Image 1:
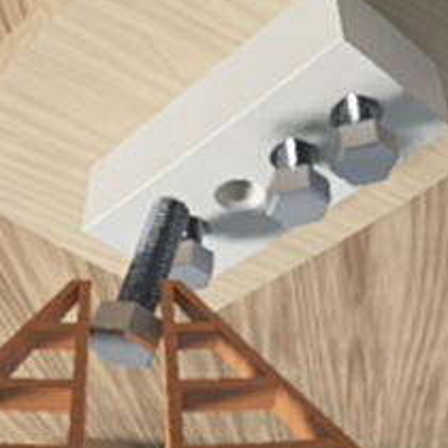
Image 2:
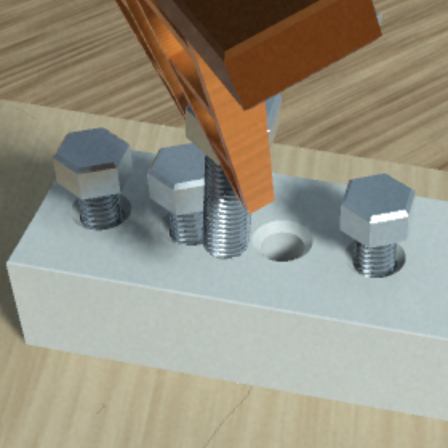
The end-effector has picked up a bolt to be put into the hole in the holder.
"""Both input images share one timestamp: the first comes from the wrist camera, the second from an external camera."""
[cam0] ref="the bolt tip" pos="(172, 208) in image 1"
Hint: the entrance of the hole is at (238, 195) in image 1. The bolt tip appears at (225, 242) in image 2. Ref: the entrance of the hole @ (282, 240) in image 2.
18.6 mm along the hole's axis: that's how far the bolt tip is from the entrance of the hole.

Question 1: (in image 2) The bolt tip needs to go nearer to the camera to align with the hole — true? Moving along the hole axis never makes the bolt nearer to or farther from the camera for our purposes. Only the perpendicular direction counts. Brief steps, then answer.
Image 2: tip at (225, 242), hole at (282, 240)
Image 1: tip at (172, 208), hole at (238, 195)
Let g be the gap along the axis, d the offset away from image 2's camera, and s the offset to the right in image 2
s ≈ -10.2 mm
In image 2 it looks -0.1 mm out along the axis: 0.75 g + 0.67 d + 0.02 s = -0.1
In image 1 it looks -13.5 mm across the axis (right is positive): 0.88 d - 0.47 s = -13.5
Solving: g = 18.7 mm, d = -20.8 mm
Final answer: no

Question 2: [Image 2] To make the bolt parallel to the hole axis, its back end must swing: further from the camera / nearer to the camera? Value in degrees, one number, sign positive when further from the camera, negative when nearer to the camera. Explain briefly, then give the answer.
If it were straight, the bolt would be seen about 48° from end-on
It's seen about 36° from end-on
Its back end leans 48 - 36 = 12° nearer to the camera, so its tip points further from the camera
Final answer: 12

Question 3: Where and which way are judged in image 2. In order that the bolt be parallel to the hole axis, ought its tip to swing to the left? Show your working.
Tip at (225, 242)
10 mm back along its center line: (228, 205)
If it were straight, that would be at (222, 195)
The difference has a component of 5.2 px to the right
At about 6.19 px/mm, that's 5.2 / 6.19 = 0.8 mm
Its back end leans asin(0.8 / 10) = 5° that way, so its tip points to the left
Final answer: no

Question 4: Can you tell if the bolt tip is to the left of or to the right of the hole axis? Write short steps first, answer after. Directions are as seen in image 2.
Tip at (225, 242), hole at (282, 240)
Gap along the axis ≈ 18.6 mm
Pushed straight in, it lands at (230, 319)
Its miss has a component of 54.8 px to the left
Scale that way ≈ 5.39 px/mm
Offset = 54.8 / 5.39 = 10.2 mm
Final answer: left
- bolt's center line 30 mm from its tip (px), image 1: (127, 329)
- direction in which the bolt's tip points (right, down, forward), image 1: [0.31, -0.62, 0.72]
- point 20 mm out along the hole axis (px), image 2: (280, 157)
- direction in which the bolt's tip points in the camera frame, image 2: [-0.14, 0.49, 0.86]
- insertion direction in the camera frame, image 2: [-0.04, 0.66, 0.75]
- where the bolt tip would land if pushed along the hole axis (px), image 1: (176, 142)
